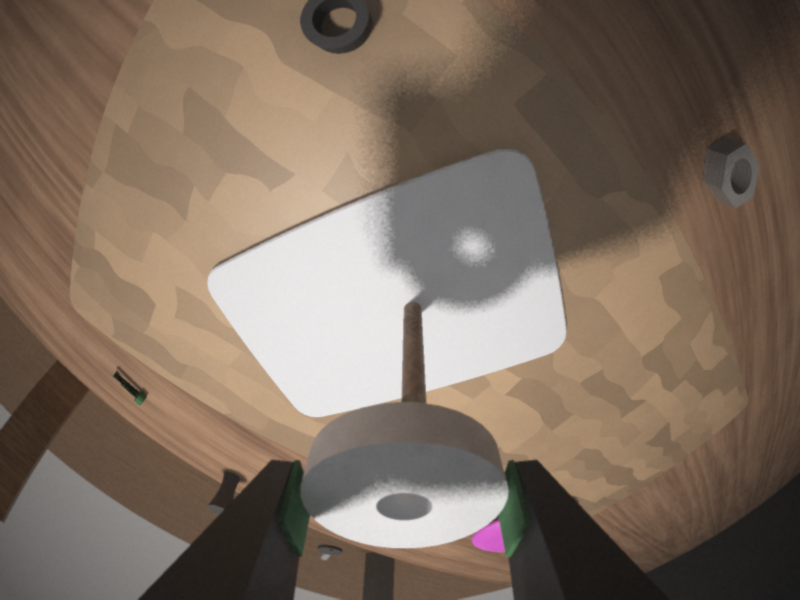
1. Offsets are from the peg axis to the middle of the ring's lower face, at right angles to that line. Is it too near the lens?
Yes
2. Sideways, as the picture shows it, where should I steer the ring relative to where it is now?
Further right
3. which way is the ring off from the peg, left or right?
left
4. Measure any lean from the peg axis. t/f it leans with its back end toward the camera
true
